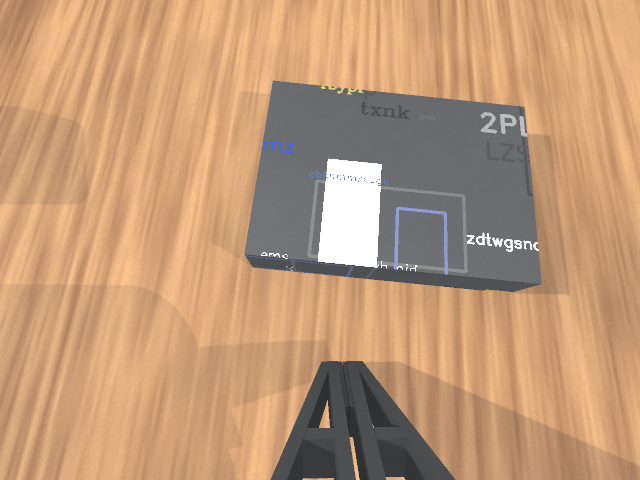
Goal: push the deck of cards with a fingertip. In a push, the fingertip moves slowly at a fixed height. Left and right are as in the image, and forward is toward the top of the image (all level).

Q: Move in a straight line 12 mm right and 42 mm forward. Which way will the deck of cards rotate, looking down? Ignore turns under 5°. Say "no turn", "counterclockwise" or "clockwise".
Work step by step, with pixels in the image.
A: The push goes from [341, 374] to [377, 235].
In the image, it goes mostly up.
The center of mass is at [390, 186].
The push's line passes through the center of mass.
Pushing up, through the center of mass, slides it with almost no turn.
Answer: no turn

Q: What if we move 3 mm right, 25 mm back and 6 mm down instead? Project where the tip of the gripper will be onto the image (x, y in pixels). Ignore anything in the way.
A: [351, 470]
